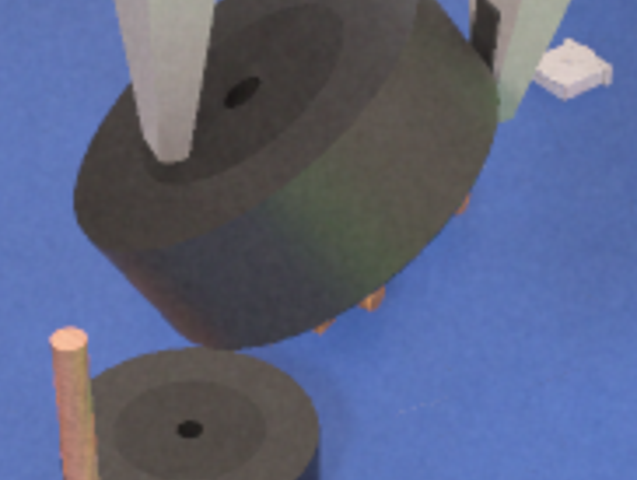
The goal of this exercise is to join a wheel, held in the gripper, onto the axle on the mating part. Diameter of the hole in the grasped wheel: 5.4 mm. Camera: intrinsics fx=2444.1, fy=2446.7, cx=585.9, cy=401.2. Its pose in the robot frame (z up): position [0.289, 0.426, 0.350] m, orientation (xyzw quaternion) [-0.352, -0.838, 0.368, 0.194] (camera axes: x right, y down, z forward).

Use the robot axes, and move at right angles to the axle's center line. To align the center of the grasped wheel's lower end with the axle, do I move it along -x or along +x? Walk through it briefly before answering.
Move right ≈ -33.8 mm, along [-0.78, 0.63, 0.00]
Move to the far side ≈ -8.6 mm, along [-0.63, -0.78, 0.00]
x: -33.8 × -0.78 + -8.6 × -0.63 = 31.8 mm
So: +x
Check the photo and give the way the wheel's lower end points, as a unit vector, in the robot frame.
[-0.41, 0.39, -0.82]
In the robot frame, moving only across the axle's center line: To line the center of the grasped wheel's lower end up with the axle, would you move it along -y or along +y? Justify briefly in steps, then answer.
Move right ≈ -33.8 mm, along [-0.78, 0.63, 0.00]
Move to the far side ≈ -8.6 mm, along [-0.63, -0.78, 0.00]
y: -33.8 × 0.63 + -8.6 × -0.78 = -14.6 mm
So: -y
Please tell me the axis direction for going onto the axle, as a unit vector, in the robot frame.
[0.00, 0.00, -1.00]
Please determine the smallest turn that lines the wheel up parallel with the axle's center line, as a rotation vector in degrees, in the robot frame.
[-24, -25, 0]
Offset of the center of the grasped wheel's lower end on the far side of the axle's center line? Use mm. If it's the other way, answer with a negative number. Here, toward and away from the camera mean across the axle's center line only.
8.6
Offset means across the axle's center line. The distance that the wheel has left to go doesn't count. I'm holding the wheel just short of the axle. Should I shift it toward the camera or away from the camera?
I should shift it toward the camera.
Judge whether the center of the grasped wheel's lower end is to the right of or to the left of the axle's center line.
right
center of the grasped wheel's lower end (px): (331, 197)
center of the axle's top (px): (68, 339)
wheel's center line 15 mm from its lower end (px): (261, 115)
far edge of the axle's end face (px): (68, 327)
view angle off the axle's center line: 51 degrees
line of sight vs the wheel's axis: 61 degrees
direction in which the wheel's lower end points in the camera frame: [0.51, 0.62, 0.59]
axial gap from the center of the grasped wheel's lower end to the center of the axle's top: 14.5 mm
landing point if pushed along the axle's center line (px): (331, 286)
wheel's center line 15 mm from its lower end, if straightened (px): (330, 98)
